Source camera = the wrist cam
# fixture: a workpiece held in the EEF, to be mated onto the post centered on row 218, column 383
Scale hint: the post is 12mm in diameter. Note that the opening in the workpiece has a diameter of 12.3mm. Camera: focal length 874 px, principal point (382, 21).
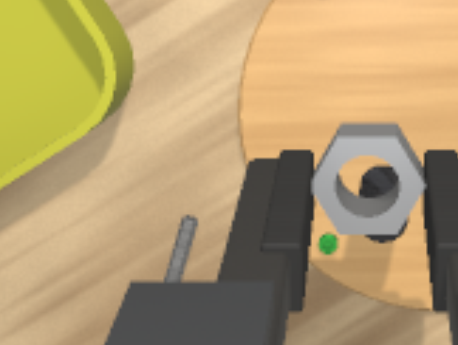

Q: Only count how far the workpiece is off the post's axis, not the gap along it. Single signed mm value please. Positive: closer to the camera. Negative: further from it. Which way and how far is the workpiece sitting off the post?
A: 17
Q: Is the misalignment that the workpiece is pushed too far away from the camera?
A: No
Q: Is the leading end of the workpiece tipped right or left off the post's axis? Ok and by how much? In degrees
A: Right, 2 degrees
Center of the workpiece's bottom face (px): (369, 168)
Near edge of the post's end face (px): (383, 194)
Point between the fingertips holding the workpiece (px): (368, 179)
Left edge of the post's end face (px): (358, 218)
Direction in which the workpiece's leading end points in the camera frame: [0.03, -0.16, 0.99]
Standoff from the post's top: 21 mm
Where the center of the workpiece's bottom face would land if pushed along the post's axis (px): (370, 143)
